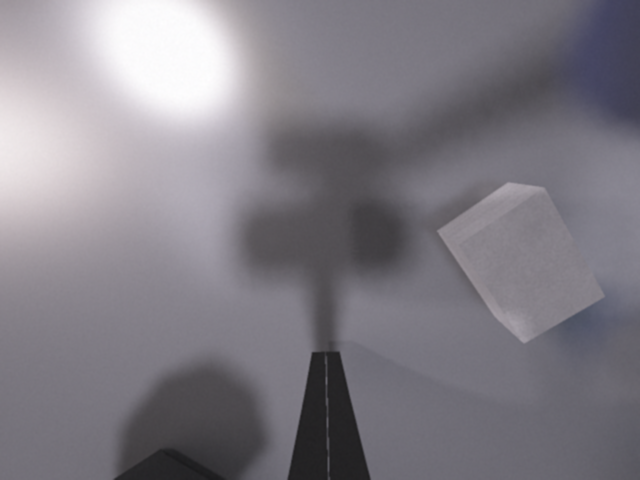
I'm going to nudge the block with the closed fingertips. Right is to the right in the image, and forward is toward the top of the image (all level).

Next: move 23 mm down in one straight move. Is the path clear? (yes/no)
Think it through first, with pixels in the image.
Path of the gripper's tip: (326, 374) to (325, 331)
Height above the table: 9 mm to -14 mm
After 10 mm, a finger hits the table at (335, 334).
Answer: no

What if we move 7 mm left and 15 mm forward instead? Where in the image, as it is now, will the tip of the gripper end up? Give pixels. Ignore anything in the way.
(301, 328)
